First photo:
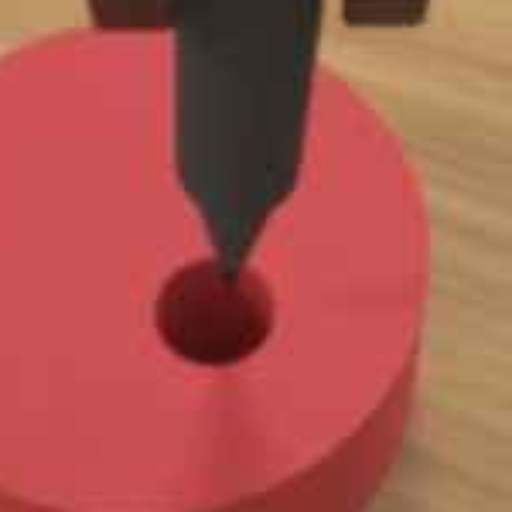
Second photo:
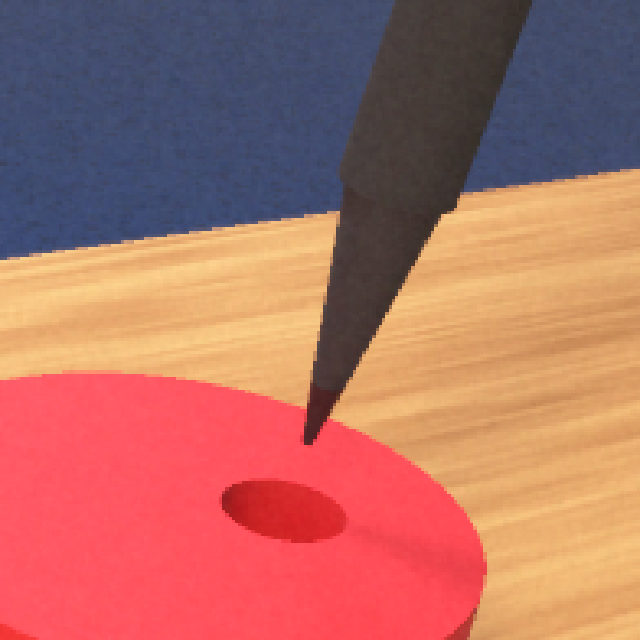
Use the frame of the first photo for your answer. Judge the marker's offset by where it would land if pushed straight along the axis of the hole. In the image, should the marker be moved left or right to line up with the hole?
Left
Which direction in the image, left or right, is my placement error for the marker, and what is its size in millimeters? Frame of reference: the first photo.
Right, 2.2 mm
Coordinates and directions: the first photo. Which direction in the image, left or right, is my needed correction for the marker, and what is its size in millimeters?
Left, 2.2 mm
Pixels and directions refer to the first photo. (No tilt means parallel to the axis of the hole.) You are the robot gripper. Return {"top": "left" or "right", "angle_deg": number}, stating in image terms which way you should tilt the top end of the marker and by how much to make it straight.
{"top": "left", "angle_deg": 3}
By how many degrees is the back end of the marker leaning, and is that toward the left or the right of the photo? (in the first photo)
3°, toward the right.
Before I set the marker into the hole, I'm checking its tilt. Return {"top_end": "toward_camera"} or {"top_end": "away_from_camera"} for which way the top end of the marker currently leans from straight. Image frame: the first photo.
{"top_end": "toward_camera"}
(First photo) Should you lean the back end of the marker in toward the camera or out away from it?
away
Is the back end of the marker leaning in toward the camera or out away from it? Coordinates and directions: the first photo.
toward
